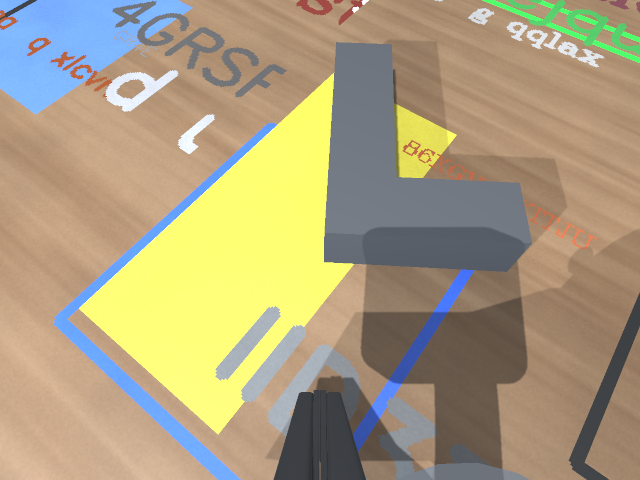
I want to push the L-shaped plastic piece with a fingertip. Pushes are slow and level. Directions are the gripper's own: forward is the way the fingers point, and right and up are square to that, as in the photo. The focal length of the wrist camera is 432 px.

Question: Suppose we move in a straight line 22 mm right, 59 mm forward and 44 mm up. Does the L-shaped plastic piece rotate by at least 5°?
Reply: No

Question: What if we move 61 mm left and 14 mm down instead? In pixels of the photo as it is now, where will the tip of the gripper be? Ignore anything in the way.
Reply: (68, 456)

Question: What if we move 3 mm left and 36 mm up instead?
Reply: (304, 274)
